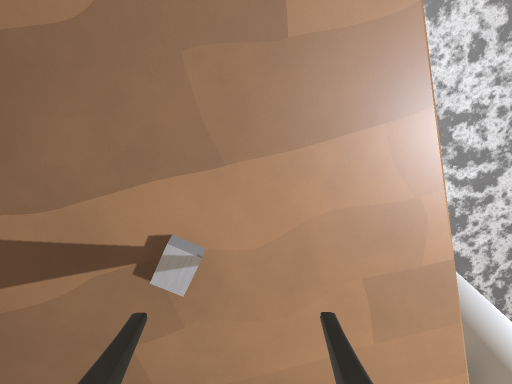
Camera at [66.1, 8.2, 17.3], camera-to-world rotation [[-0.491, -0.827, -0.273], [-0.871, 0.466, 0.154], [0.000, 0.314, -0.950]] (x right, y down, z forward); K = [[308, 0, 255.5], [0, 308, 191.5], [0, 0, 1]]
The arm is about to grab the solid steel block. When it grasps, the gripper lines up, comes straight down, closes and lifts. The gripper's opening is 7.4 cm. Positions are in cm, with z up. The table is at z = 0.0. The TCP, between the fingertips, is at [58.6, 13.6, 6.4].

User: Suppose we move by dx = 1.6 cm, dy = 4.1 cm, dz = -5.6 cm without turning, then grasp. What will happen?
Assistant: It's held firmly, and lifts cleanly.

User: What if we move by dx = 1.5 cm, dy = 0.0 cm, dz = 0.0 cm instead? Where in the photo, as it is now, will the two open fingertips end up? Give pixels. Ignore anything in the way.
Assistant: [126, 290] and [304, 289]

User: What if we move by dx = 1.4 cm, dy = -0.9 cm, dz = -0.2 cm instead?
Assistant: [146, 279] and [324, 278]

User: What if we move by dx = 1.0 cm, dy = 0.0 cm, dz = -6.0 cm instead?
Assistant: [170, 235] and [293, 234]

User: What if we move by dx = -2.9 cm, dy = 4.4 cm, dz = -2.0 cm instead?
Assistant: [124, 362] and [262, 361]
